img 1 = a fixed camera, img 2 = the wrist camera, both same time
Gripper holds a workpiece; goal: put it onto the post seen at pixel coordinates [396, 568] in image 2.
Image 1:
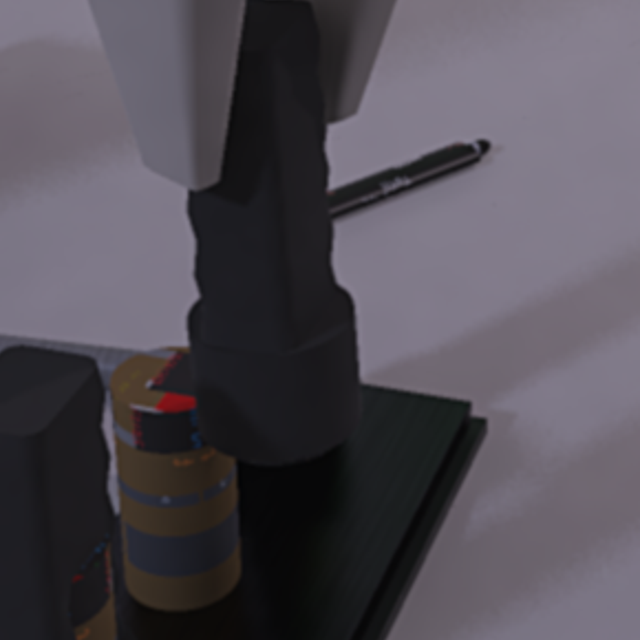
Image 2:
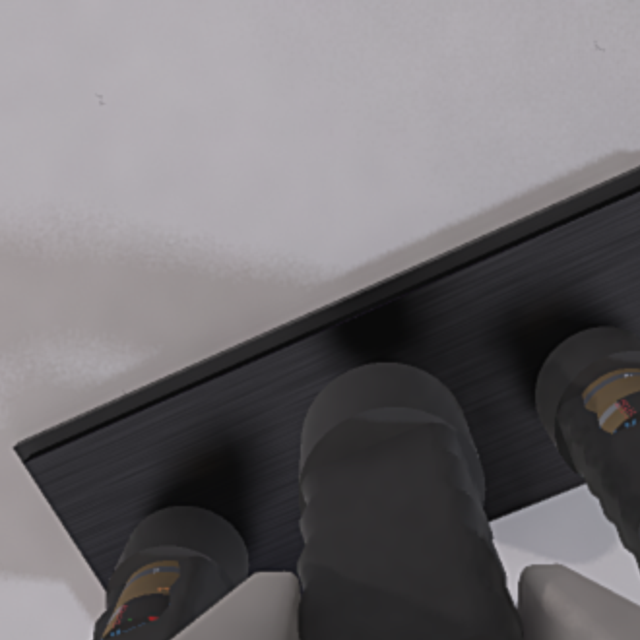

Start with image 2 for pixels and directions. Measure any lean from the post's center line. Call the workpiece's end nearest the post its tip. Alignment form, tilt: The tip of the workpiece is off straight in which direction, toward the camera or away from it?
The tip is off straight by 3.0° toward the camera.

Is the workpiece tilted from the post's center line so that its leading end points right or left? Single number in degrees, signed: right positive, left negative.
-0.7

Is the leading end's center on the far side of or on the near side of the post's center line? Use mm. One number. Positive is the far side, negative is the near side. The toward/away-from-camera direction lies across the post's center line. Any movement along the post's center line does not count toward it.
-28.5

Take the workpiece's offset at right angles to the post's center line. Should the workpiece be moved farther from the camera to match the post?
Yes
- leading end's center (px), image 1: (280, 416)
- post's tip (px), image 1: (170, 378)
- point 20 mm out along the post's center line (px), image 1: (165, 293)
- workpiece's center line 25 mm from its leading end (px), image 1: (270, 305)
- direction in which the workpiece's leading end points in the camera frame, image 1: [0.02, 0.90, 0.43]
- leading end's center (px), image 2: (384, 441)
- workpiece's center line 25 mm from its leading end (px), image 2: (392, 499)
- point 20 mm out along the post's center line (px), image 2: (401, 617)
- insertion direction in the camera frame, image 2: [-0.04, -0.42, 0.91]
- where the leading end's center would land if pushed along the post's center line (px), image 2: (384, 439)
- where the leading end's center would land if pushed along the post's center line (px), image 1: (280, 424)

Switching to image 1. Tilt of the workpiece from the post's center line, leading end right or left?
right
